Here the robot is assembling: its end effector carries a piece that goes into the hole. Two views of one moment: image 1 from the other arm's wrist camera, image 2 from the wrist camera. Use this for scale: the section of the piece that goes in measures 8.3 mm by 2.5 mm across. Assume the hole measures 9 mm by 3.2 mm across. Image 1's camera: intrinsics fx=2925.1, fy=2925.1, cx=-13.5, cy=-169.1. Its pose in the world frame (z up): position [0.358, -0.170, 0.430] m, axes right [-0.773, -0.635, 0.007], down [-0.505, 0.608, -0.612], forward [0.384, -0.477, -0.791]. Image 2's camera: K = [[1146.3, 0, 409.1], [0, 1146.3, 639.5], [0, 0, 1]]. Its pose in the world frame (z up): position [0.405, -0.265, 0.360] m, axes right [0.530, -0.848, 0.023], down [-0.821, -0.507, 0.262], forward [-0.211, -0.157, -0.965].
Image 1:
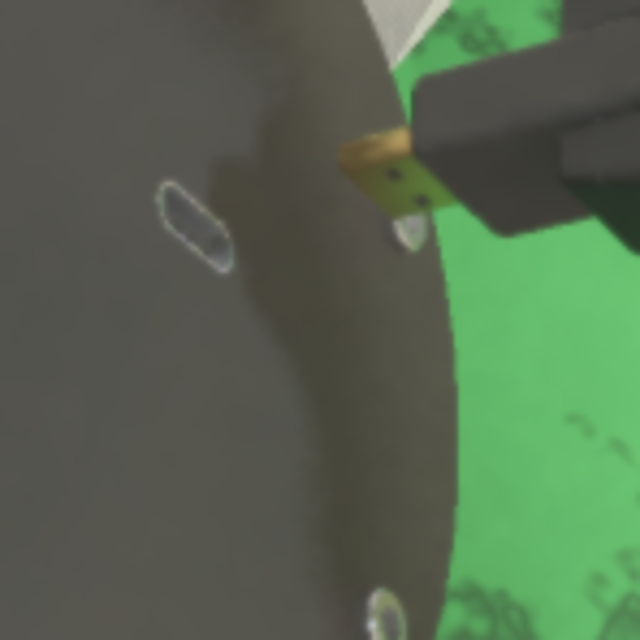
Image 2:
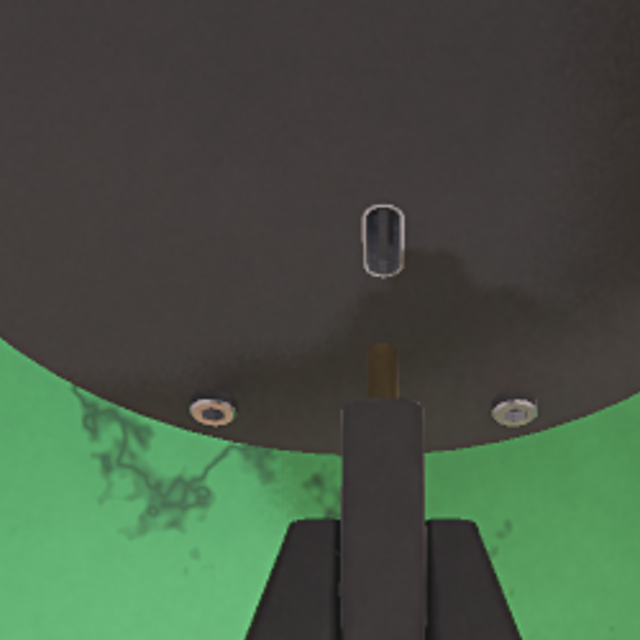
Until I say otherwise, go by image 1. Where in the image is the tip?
(366, 182)
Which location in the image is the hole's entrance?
(196, 227)
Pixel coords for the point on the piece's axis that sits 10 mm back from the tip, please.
(496, 149)
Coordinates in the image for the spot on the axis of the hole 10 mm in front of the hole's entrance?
(316, 196)
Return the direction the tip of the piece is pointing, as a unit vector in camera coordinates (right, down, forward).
[-0.79, 0.28, 0.54]
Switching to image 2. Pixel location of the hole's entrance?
(383, 241)
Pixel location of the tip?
(382, 369)
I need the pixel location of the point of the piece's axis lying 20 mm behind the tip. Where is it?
(383, 578)
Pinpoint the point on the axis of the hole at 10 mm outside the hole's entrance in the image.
(383, 331)
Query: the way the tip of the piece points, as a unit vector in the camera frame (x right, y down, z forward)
[-0.01, -0.93, 0.38]
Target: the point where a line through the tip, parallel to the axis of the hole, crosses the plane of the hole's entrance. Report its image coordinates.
(382, 239)
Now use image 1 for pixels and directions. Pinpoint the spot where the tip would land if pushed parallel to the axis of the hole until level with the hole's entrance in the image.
(193, 226)
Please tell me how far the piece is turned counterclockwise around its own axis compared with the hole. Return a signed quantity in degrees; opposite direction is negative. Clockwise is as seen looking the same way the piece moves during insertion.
0
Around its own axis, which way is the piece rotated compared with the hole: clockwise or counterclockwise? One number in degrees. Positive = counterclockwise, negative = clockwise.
0
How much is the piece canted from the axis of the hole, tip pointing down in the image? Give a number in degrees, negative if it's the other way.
0
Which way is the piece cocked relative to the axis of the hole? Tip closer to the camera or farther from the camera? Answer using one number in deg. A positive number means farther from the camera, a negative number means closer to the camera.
0
